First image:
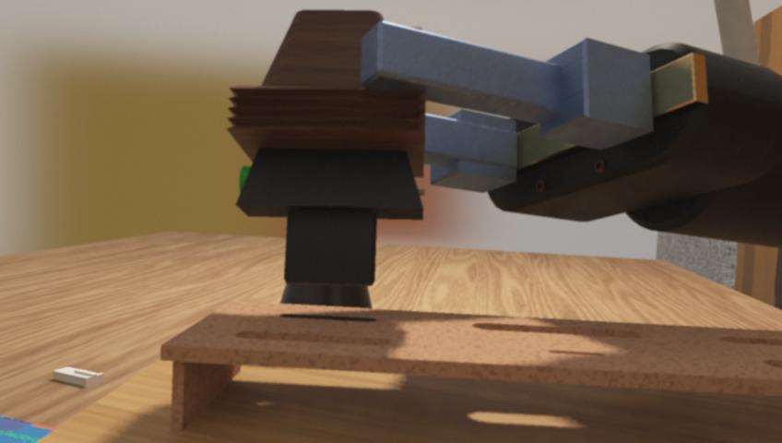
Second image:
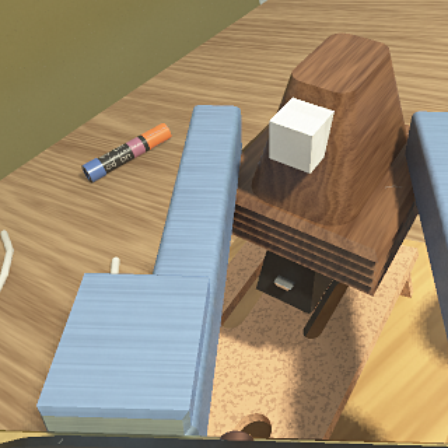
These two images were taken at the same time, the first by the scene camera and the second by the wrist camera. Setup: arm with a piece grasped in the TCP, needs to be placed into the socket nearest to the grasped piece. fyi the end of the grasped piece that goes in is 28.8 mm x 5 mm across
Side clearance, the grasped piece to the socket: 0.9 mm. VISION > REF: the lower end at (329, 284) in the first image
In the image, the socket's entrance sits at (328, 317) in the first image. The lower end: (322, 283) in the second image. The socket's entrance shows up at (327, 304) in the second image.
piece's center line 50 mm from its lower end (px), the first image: (335, 131)
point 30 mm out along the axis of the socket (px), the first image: (332, 222)
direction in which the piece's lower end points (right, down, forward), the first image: [-0.03, 0.98, -0.20]
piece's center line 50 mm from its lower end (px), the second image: (332, 173)
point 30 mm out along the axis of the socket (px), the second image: (311, 241)
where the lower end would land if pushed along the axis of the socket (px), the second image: (328, 304)
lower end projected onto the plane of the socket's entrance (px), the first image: (327, 317)

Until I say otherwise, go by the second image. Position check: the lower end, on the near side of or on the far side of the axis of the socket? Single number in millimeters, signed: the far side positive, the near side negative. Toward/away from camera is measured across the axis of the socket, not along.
0.1

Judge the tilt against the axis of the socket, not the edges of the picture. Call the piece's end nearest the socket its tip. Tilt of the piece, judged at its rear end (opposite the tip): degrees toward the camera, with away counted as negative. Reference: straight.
8°

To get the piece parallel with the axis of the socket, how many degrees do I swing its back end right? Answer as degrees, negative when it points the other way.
-13

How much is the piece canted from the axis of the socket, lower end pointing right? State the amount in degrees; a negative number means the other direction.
-13

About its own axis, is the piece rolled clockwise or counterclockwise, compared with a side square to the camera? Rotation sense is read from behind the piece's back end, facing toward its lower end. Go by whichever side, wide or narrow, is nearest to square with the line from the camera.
clockwise

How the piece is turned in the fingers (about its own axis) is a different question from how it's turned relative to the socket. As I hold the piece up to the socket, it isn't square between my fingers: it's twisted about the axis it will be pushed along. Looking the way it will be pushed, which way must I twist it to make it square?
Counterclockwise

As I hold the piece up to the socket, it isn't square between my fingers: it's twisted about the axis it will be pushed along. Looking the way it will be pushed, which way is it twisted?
Clockwise
